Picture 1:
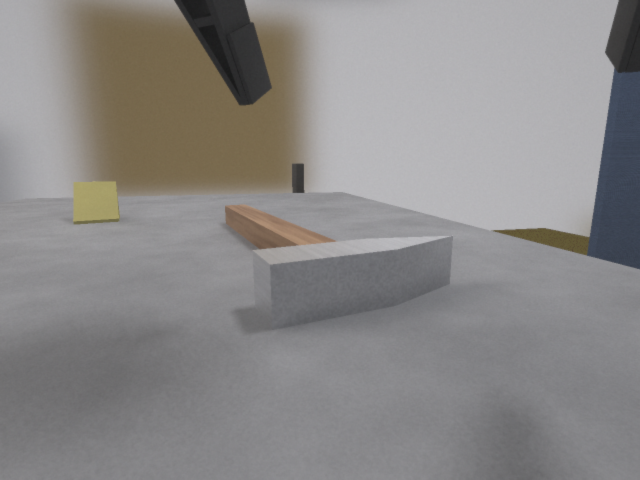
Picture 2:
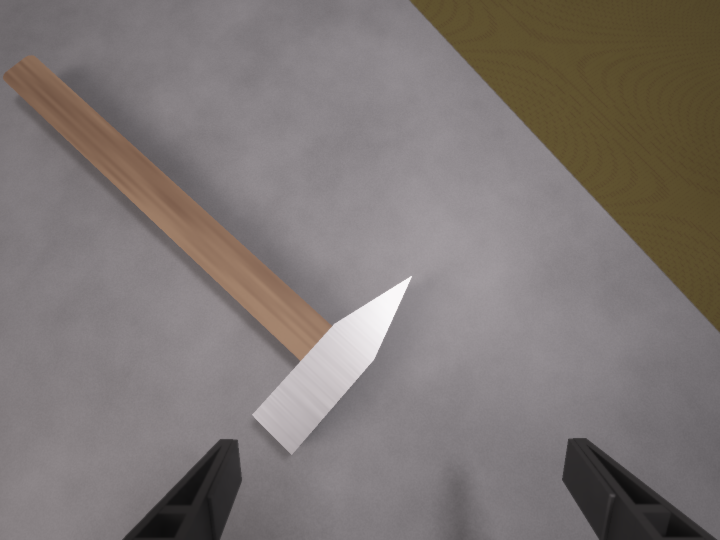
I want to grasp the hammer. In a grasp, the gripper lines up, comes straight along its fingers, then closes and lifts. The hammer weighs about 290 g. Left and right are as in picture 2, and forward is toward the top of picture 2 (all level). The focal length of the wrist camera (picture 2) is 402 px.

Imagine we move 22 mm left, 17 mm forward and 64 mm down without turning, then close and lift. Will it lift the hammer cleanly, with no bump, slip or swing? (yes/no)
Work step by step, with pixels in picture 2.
Open fingertips: (236, 385) and (436, 384)
Their height above the table: 9 mm
Way in: clear.
The fingers overlap it by 19 mm from their tips.
Width at the pads: 39 mm
Once gripped, the pads press on it head-on.
Weight: about 290 g
Center of mass: (305, 340)
The pads can hold that.
Answer: yes
